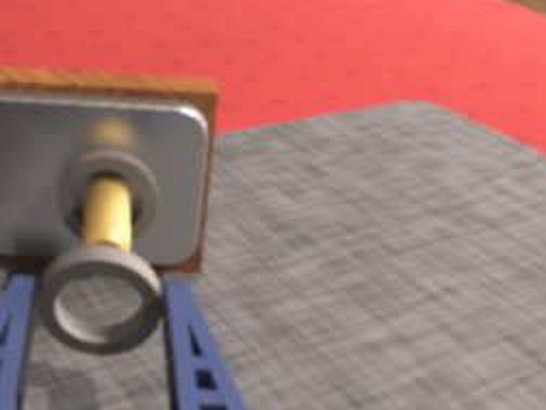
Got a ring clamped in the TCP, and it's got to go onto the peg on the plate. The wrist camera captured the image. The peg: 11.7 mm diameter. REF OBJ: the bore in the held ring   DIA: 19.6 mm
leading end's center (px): (100, 292)
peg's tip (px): (106, 255)
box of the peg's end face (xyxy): [88, 239, 123, 270]
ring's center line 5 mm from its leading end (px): (99, 309)
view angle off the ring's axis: 43 degrees
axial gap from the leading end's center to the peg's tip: 14 mm
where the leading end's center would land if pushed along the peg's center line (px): (101, 256)
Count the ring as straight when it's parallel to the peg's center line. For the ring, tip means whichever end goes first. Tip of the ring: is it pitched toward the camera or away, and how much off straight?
Toward, 7°
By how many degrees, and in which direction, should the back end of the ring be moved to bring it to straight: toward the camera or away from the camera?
7°, toward the camera
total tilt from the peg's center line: 7 degrees
